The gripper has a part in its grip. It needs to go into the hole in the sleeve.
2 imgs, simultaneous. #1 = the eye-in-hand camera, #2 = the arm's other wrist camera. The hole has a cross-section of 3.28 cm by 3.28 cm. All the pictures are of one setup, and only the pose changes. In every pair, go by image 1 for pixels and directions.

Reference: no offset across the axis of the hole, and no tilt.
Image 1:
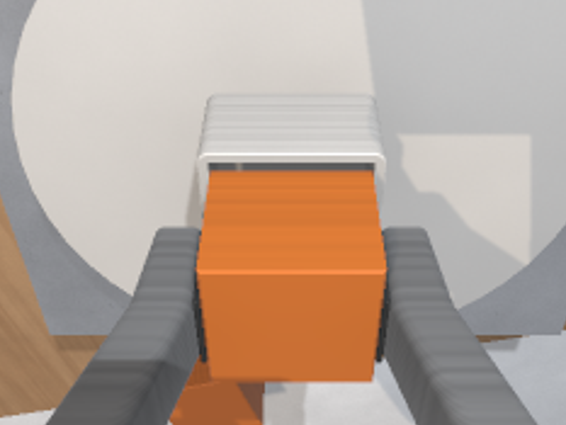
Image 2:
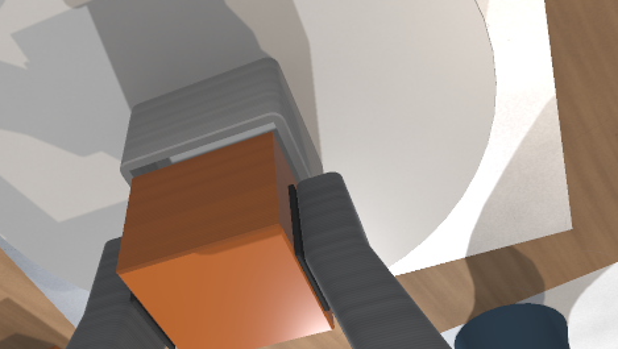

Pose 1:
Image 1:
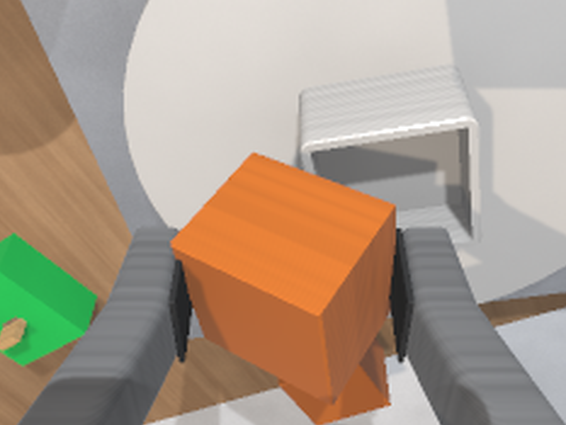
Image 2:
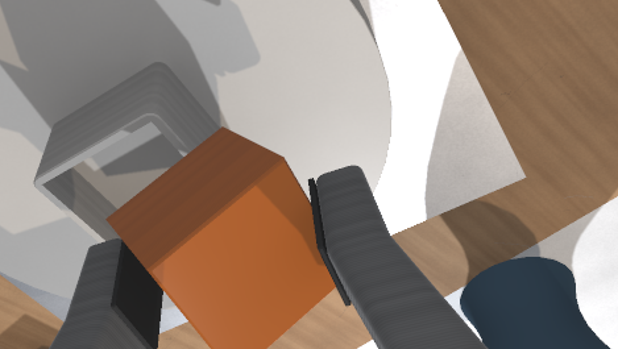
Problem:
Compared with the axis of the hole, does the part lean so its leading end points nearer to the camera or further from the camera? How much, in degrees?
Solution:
4 degrees nearer
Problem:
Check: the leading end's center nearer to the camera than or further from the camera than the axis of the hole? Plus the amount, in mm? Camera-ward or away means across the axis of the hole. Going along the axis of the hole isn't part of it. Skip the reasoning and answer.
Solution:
4.7 mm nearer
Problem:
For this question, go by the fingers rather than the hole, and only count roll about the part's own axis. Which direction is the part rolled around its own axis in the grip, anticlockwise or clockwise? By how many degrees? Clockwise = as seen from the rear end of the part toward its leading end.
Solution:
7 degrees anticlockwise
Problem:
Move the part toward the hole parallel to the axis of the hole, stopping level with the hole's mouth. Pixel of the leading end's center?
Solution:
(325, 190)

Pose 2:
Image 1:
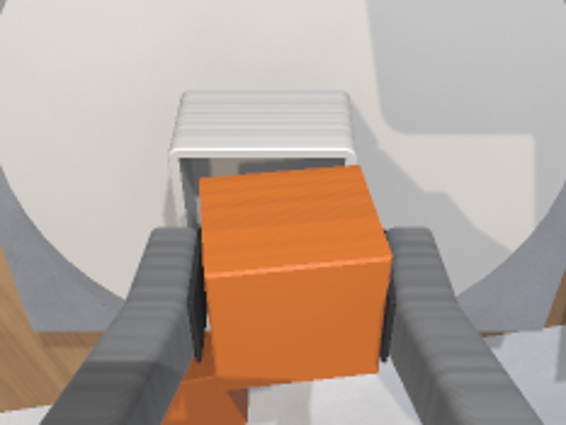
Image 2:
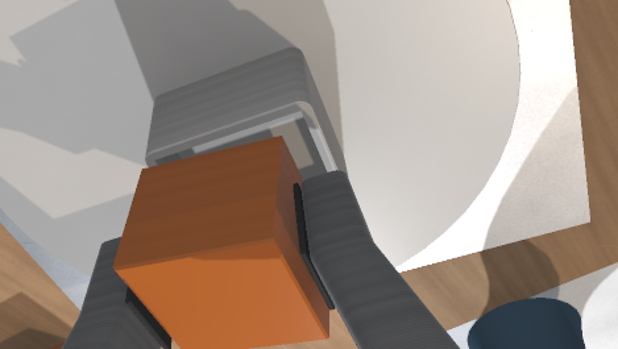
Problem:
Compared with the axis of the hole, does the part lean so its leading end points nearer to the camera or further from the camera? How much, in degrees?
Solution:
2 degrees further
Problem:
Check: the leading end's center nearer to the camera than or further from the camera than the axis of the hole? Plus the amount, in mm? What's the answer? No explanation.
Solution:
0.4 mm further
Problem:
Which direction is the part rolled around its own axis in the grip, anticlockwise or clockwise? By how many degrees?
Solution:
0 degrees
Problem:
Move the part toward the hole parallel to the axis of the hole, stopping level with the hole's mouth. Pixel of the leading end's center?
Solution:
(281, 221)

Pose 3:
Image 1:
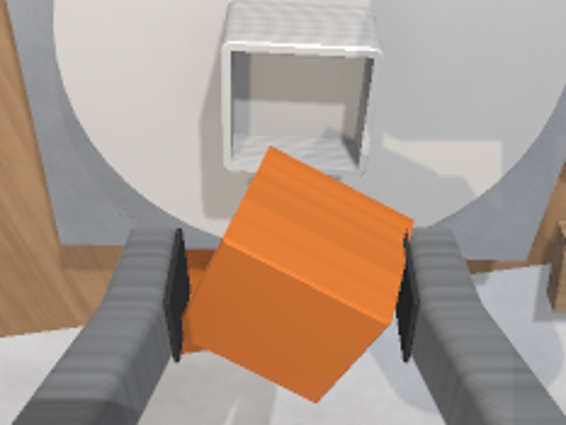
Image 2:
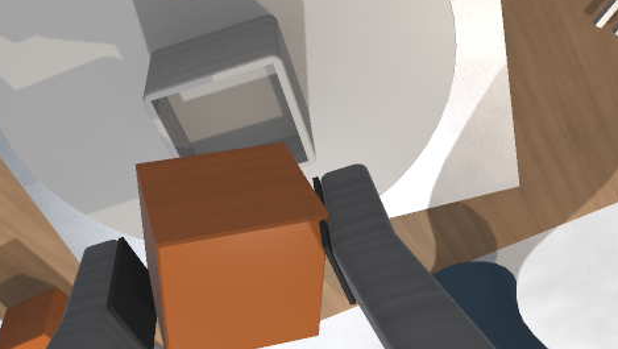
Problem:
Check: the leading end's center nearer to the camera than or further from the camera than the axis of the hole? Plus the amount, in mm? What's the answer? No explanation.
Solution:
5.5 mm further
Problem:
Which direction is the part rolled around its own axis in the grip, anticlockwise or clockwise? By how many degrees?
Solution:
23 degrees clockwise
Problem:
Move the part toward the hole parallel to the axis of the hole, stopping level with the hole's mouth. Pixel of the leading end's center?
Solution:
(308, 133)
